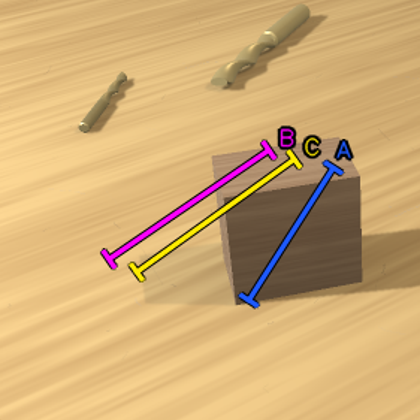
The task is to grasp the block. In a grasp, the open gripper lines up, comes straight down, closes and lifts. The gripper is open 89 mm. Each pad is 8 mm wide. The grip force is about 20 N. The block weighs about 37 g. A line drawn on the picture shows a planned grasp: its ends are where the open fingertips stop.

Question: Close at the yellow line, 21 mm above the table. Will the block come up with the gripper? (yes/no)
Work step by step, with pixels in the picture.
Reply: Open fingertips: [136, 272] and [294, 159]
Way in: clear.
The fingers overlap it by 25 mm from their tips.
They only catch its edge, so the first finger pushes it aside.
Answer: no
